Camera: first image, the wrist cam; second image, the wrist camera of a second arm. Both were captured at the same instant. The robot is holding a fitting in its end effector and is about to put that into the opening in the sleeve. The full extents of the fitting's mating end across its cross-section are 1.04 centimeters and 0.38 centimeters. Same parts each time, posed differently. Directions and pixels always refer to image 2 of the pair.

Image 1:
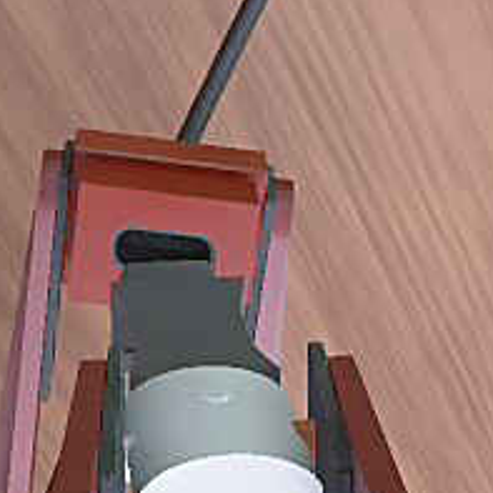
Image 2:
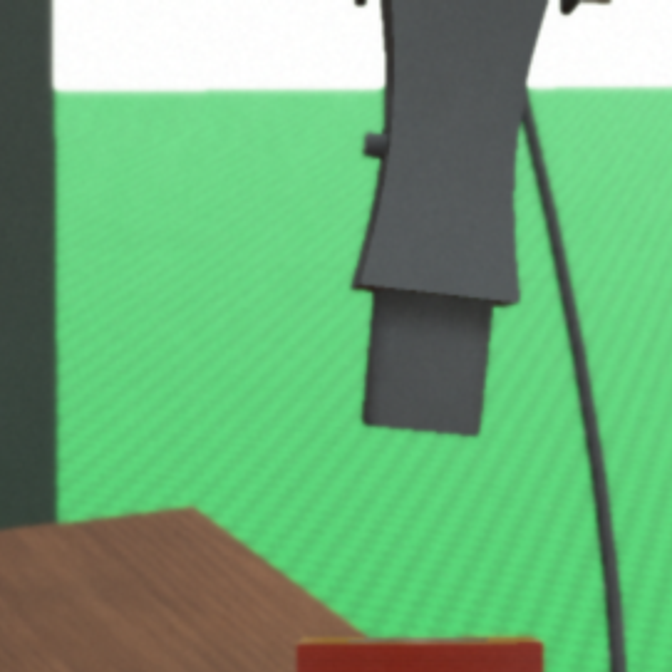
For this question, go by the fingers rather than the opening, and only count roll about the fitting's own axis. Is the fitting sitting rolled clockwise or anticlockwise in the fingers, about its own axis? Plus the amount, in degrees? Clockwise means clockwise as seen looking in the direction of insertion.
0 deg
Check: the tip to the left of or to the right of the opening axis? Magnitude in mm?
0.2 mm right

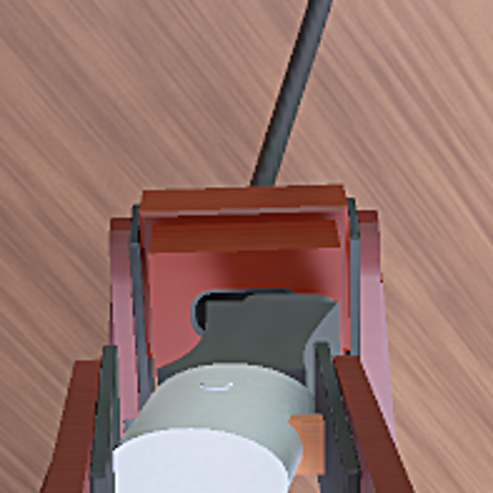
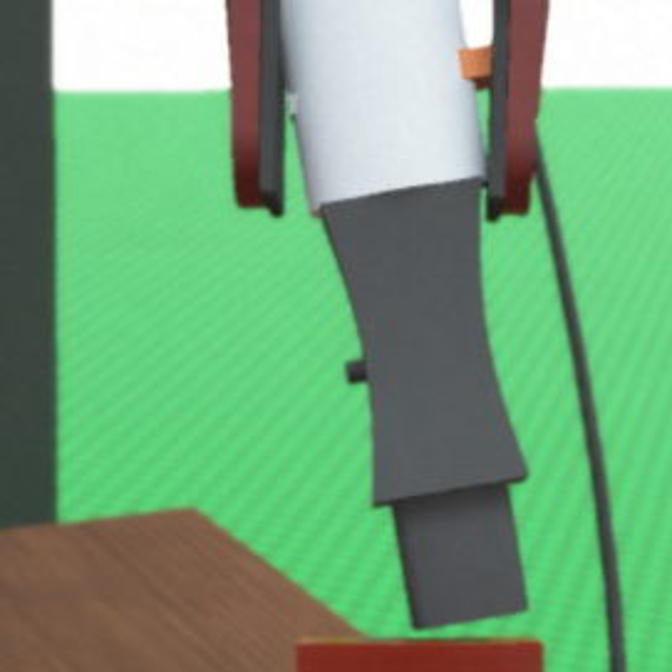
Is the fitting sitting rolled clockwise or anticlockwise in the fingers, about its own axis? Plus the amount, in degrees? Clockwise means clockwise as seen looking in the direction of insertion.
2 deg anticlockwise
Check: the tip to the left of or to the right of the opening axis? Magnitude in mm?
4.6 mm right

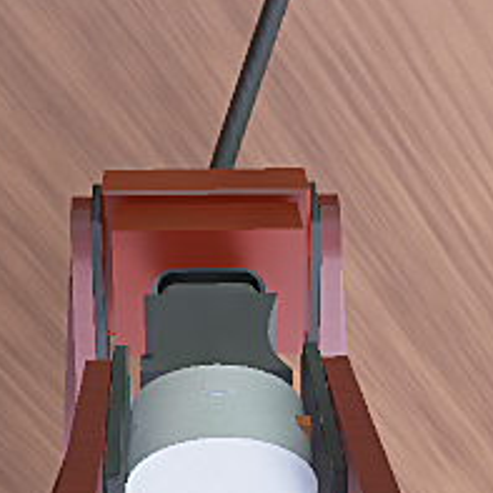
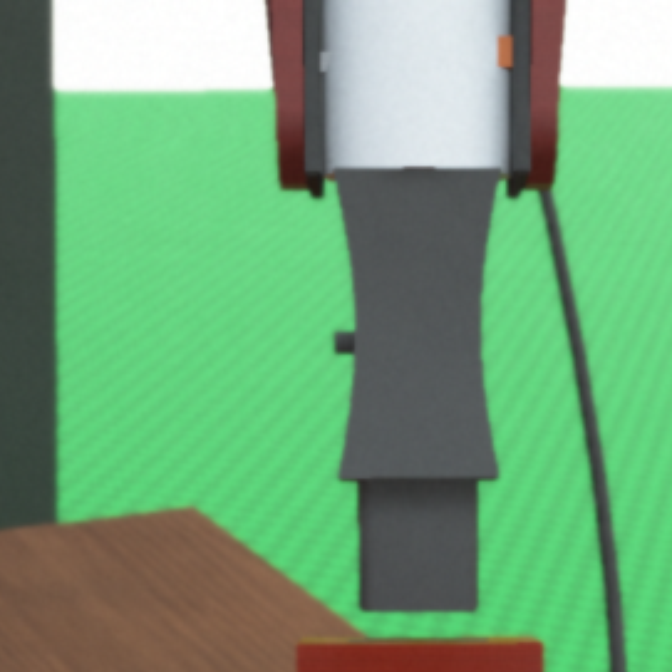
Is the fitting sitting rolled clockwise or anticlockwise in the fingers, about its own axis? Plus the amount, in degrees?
0 deg
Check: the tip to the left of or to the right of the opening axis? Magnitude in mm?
0.0 mm
